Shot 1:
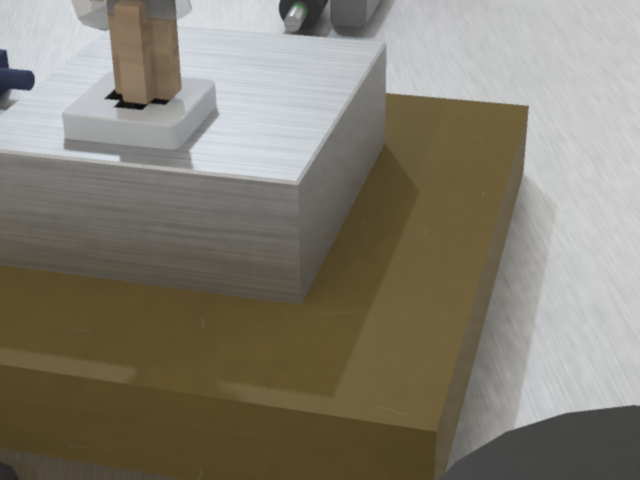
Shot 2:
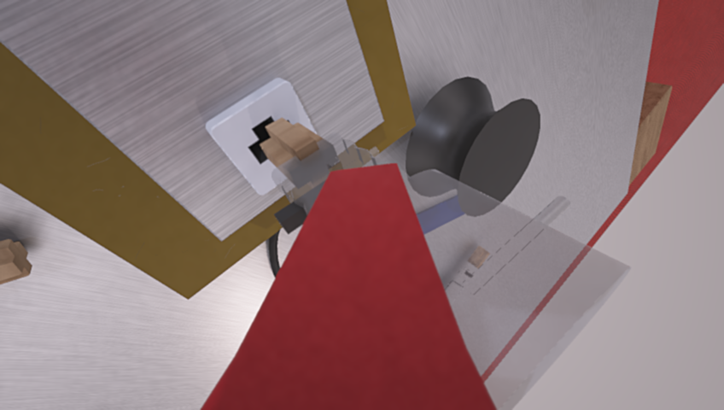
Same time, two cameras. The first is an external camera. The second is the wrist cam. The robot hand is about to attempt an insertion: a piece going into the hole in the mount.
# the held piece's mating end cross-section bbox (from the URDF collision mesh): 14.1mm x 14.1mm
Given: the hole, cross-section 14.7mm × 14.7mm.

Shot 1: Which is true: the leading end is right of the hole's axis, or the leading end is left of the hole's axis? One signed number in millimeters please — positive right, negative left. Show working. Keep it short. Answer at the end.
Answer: Leading end at (148, 92), hole at (140, 96)
Gap along the axis ≈ 1.4 mm
Pushed straight in, it lands at (149, 97)
Its miss has a component of 8.7 px right
Scale that way ≈ 4.35 px/mm
Offset = 8.7 / 4.35 = 2.0 mm
So: 2.0
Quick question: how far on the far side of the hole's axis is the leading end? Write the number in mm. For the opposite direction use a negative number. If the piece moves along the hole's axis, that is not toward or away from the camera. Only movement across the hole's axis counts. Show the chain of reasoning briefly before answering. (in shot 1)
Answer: Shot 1: leading end at (148, 92), hole at (140, 96)
Shot 2: leading end at (282, 140), hole at (274, 142)
Let g be the gap along the axis, d the offset away from shot 1's camera, and s the offset to the right in shot 1
s ≈ 2.0 mm
In shot 1 it looks 0.8 mm out along the axis: 0.93 g + 0.37 d = 0.8
In shot 2 it looks 1.6 mm out along the axis: 0.46 g - 0.88 d - 0.13 s = 1.6
Solving: g = 1.4 mm, d = -1.4 mm
So: -1.4
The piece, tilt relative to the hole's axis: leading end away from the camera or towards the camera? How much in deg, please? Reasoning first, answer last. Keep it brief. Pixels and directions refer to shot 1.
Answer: Leading end at (148, 92)
10 mm back along its center line: (145, 50)
If it were straight, that would be at (145, 50)
The difference has a component of 0.0 px away from the camera
At about 1.51 px/mm, that's 0.0 / 1.51 = 0.0 mm
Its back end leans asin(0.0 / 10) = 0° that way
So: 0°
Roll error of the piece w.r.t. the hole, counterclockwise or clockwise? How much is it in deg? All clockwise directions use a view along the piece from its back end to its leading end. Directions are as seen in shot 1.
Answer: 4° clockwise
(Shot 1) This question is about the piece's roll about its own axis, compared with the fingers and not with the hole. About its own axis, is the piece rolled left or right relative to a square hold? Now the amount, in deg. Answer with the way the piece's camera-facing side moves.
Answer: 6° right
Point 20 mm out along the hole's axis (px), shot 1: (132, 12)
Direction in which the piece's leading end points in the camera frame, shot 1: [0.01, 0.87, 0.49]
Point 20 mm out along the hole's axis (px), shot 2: (301, 165)
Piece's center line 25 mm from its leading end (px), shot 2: (319, 170)
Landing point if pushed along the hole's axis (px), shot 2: (281, 139)
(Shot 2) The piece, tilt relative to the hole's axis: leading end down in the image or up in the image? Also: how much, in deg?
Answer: 0°
